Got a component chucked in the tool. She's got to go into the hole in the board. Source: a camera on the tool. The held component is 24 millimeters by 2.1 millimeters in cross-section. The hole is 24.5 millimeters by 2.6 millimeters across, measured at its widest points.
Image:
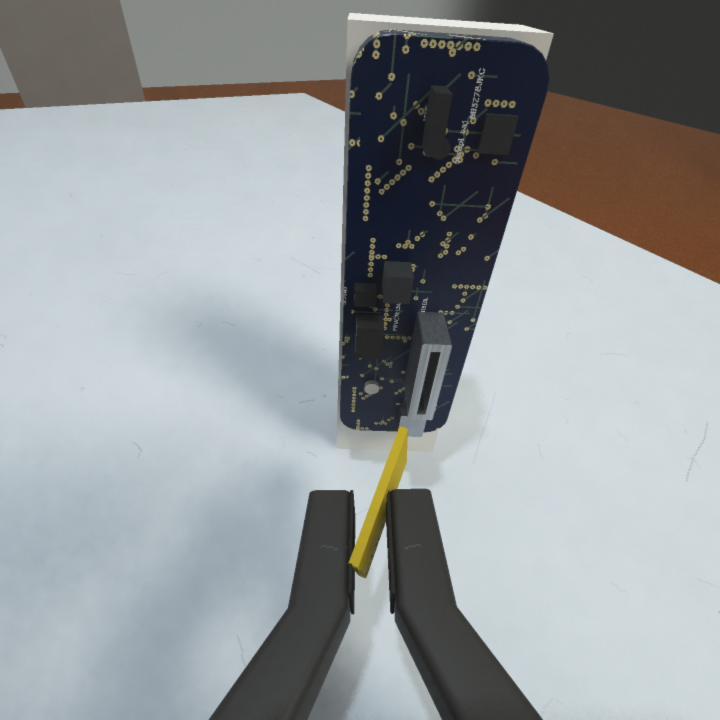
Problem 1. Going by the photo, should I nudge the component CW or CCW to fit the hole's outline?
Nudge it 5° CW.

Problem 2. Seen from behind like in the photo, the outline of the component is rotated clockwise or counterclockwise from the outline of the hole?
counterclockwise

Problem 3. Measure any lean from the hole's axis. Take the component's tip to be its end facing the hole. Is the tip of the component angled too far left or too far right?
Too far right

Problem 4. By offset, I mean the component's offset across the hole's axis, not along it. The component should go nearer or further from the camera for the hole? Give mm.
Nearer, 7 mm.

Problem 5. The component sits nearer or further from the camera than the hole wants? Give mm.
Further, 7 mm.

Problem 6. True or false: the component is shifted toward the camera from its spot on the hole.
False

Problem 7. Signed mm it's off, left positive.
8 mm

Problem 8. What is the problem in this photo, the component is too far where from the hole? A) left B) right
A

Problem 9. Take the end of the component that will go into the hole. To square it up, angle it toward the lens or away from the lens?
Away from the lens
